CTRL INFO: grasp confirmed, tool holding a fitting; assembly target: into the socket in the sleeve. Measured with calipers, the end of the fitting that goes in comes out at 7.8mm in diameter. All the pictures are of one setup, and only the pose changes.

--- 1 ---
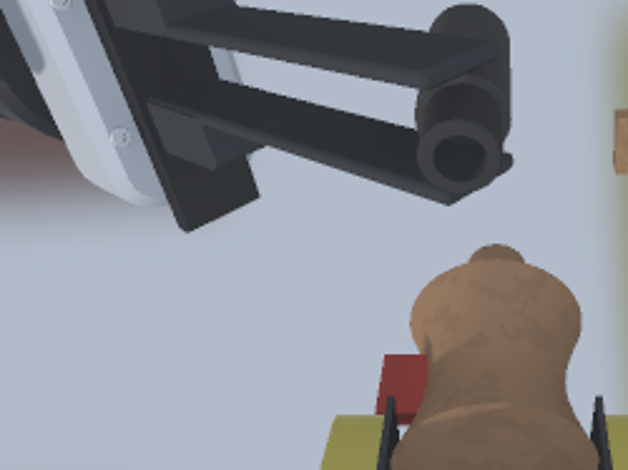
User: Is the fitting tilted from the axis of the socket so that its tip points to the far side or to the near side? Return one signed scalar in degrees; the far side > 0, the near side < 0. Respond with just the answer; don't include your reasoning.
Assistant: 1
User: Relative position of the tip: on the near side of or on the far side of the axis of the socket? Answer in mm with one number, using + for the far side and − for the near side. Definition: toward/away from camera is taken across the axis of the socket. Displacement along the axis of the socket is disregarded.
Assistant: 1
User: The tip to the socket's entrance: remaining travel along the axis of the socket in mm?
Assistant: 25 mm

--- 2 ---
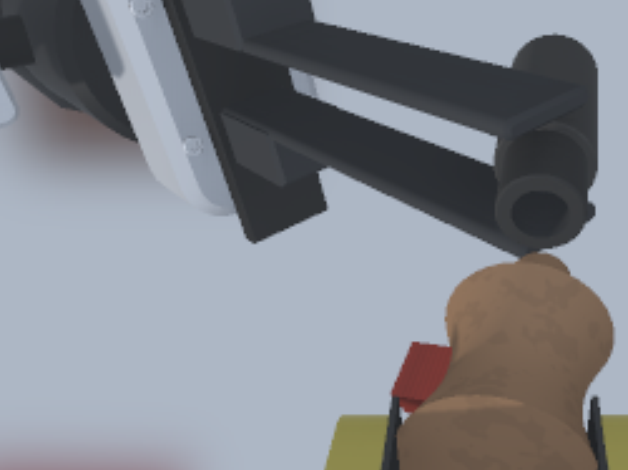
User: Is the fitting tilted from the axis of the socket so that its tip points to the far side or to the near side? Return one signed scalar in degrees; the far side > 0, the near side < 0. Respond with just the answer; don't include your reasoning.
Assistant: 4
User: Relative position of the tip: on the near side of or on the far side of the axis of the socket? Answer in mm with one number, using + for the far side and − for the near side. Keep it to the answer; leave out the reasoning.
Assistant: 1
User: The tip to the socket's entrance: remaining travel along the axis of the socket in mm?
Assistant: 12 mm

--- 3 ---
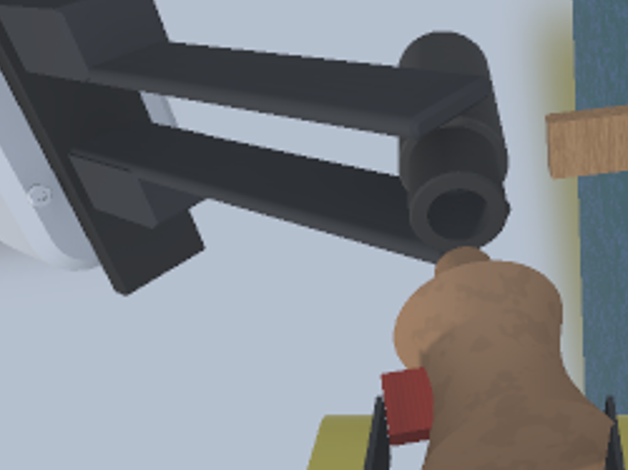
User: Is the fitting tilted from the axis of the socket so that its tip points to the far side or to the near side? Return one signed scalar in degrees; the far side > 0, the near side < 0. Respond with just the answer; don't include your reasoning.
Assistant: 0
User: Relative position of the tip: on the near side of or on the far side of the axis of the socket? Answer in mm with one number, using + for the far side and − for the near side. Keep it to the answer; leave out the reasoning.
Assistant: 4
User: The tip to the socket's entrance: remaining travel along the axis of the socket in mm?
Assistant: 7 mm

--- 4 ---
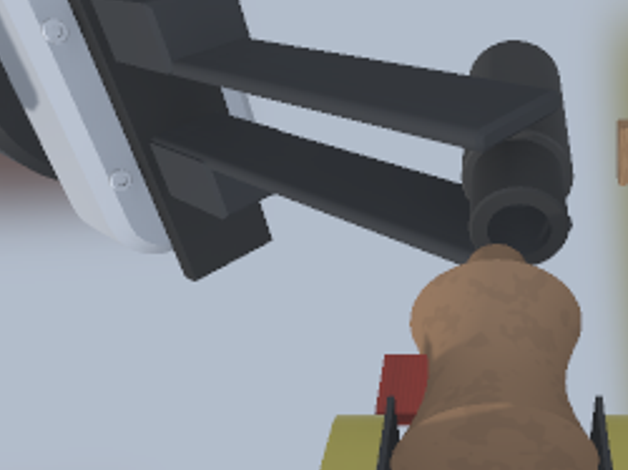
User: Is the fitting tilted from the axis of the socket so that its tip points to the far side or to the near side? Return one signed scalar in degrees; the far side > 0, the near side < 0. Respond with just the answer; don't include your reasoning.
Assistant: 0
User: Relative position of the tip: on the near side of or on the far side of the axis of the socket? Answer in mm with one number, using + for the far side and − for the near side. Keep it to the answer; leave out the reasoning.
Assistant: 3
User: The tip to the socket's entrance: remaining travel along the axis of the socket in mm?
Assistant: 4 mm

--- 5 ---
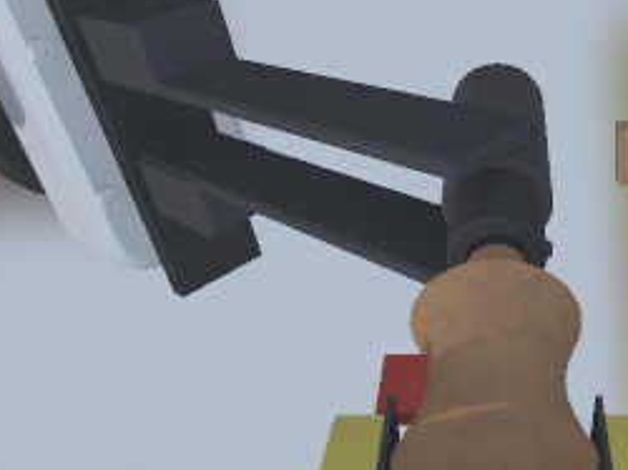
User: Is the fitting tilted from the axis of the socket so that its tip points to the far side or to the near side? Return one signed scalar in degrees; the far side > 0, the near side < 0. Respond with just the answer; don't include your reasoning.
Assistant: 0
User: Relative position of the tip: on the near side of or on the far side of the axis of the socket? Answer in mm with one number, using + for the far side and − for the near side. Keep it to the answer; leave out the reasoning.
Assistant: 0
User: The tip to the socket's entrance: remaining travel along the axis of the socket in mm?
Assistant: 1 mm

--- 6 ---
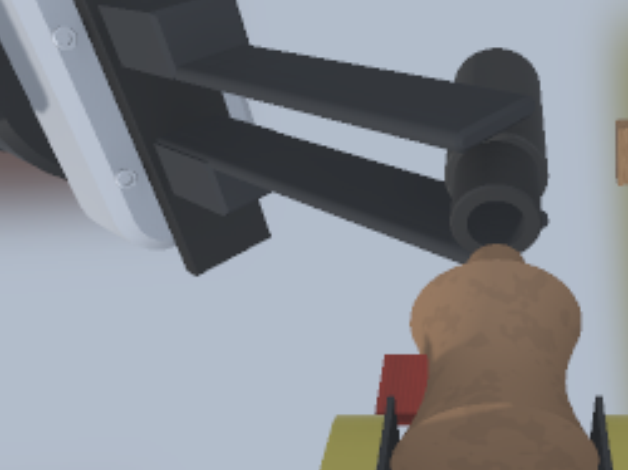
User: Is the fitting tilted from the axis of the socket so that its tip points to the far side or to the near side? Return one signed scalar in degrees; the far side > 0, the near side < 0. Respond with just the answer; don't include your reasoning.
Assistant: 0
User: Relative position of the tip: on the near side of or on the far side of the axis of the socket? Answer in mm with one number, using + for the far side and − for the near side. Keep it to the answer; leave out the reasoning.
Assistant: -1
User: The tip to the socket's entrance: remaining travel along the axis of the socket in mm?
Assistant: 11 mm
